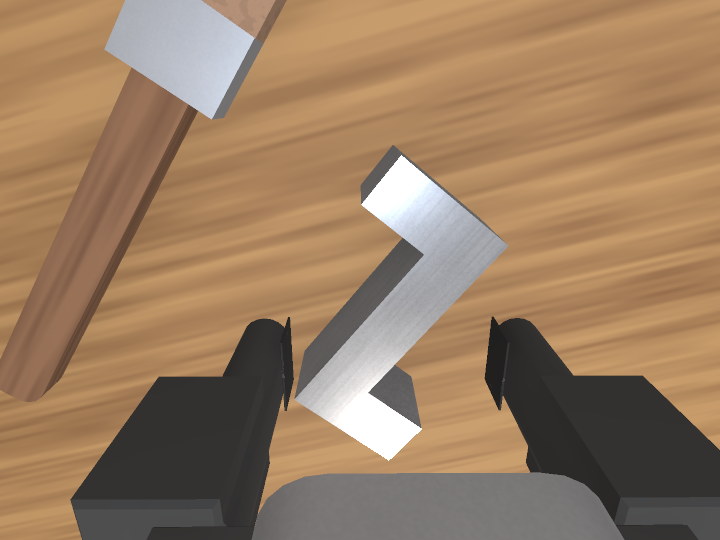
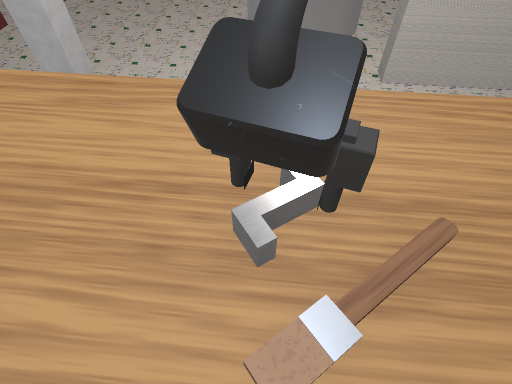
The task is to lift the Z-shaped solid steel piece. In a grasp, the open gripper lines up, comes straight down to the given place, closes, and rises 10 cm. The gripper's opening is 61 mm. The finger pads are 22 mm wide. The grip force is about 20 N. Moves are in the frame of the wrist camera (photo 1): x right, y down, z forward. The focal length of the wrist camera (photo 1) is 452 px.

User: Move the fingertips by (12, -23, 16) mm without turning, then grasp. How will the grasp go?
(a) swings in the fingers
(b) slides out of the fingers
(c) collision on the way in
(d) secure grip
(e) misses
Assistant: d
